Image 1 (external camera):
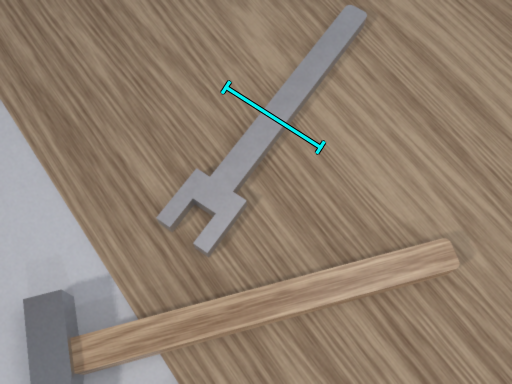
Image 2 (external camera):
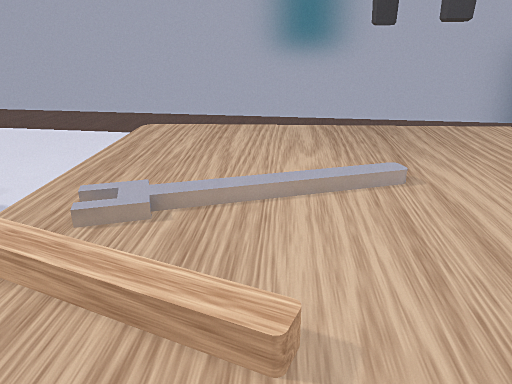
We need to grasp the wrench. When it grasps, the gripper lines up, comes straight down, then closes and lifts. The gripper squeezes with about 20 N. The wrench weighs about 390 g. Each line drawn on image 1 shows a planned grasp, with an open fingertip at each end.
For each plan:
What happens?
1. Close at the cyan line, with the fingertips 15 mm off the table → The fingers miss it, and close on air.
